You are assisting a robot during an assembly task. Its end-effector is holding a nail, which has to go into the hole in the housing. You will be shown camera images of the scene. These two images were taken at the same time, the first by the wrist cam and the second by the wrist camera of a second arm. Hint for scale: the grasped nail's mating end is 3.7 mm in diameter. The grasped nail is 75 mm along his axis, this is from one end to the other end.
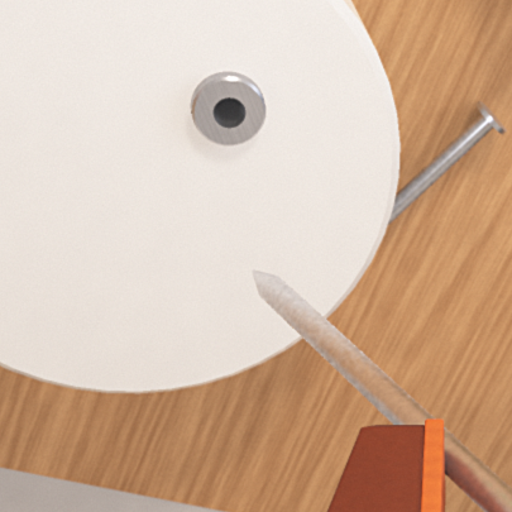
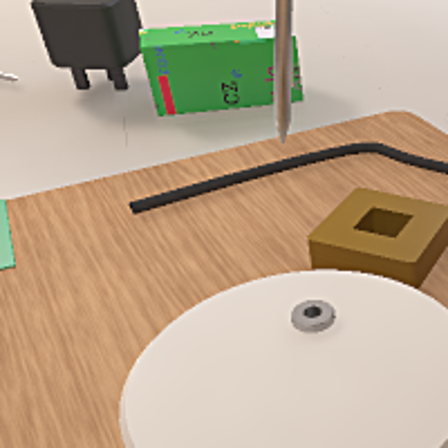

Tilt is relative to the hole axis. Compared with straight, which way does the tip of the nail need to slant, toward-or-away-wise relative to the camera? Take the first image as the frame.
Toward the camera
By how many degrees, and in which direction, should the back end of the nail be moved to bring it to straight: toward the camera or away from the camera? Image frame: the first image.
2°, away from the camera
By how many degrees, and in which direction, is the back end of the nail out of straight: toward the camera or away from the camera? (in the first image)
2°, toward the camera
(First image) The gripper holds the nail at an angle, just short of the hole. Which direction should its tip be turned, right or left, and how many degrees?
Right, 18 degrees
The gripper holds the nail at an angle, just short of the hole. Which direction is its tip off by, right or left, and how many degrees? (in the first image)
Left, 18 degrees
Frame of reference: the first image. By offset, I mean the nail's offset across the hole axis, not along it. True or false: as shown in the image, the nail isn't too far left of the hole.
False
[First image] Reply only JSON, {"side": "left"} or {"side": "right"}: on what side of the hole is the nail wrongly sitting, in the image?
{"side": "left"}
